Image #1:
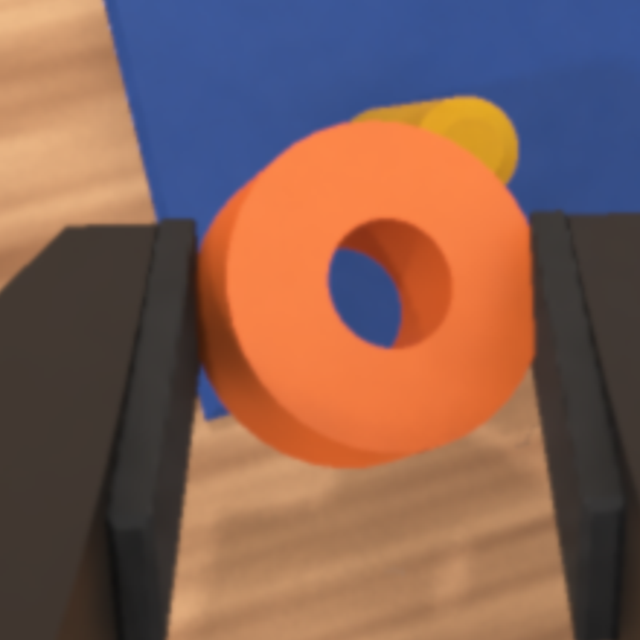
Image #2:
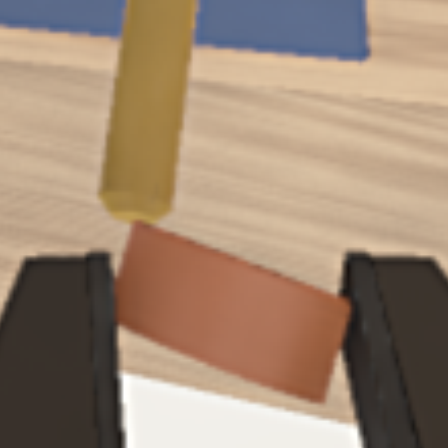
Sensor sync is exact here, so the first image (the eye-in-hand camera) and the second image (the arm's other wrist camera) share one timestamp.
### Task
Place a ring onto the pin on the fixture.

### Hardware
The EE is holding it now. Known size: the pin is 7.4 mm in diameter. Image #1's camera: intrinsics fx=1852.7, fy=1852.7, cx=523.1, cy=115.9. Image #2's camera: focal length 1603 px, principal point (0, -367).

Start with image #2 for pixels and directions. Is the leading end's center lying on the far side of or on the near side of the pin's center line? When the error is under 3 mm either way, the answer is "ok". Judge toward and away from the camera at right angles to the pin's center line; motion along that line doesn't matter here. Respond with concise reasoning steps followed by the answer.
Image #2: leading end at (241, 258), pin at (132, 218)
Image #1: leading end at (343, 309), pin at (471, 150)
Let g be the gap along the axis, d the offset away from image #2's camera, and s the offset to the right in image #2
s ≈ 10.3 mm
In image #2 it looks 1.7 mm out along the axis: 0.97 g + 0.25 d - 0.01 s = 1.7
In image #1 it looks 10.1 mm across the axis (down is positive): -1.0 d + 0.07 s = 10.1
Solving: g = 4.3 mm, d = -9.4 mm
Answer: Near side
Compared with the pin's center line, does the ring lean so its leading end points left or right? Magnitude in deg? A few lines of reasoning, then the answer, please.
Leading end at (241, 258)
10 mm back along its center line: (207, 373)
If it were straight, that would be at (230, 378)
The difference has a component of 21.9 px left
At about 11.72 px/mm, that's 21.9 / 11.72 = 1.9 mm
Its back end leans asin(1.9 / 10) = 11° that way, so its leading end points right
Answer: Right, 11°
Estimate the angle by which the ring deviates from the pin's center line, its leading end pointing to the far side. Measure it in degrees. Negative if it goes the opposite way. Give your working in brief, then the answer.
If it were straight, the ring would be seen about 76° from end-on
It's seen about 90° from end-on
Its back end leans 90 - 76 = 14° to the far side, so its leading end points to the near side
Answer: -14
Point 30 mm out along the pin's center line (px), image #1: (608, 147)
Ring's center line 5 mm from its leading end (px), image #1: (369, 294)
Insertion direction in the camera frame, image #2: [0.18, -0.82, 0.55]
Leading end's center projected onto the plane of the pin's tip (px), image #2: (246, 210)
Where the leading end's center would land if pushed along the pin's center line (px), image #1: (332, 304)
